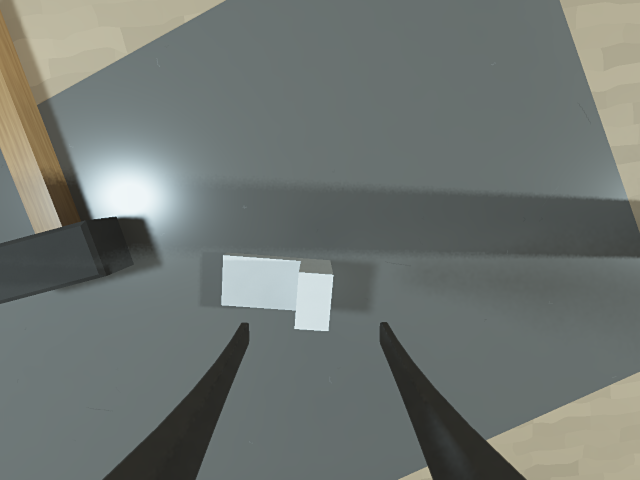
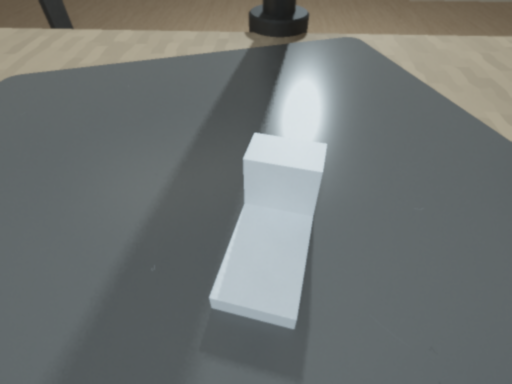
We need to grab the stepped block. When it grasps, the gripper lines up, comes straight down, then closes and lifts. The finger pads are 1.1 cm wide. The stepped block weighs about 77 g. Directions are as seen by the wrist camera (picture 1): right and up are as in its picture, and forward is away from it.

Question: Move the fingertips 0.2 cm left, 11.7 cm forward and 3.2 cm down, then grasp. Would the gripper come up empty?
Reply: Yes.

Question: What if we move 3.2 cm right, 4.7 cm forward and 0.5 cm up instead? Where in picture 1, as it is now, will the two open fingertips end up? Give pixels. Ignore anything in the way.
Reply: [318, 301] and [417, 301]

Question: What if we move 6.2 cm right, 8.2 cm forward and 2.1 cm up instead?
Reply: [359, 270] and [443, 270]
